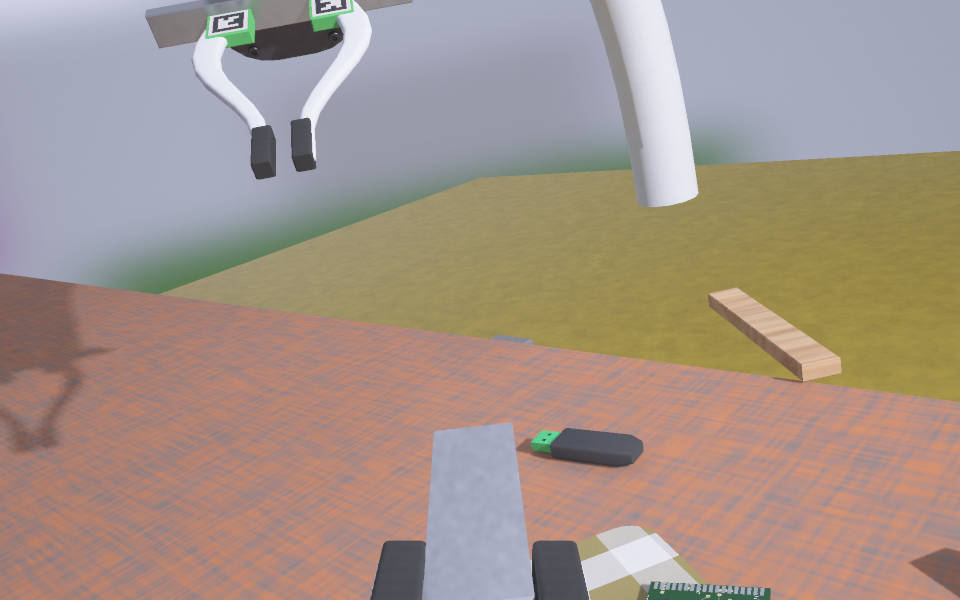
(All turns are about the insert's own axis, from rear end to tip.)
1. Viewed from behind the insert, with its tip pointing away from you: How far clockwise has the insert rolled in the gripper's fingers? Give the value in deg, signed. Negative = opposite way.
-7
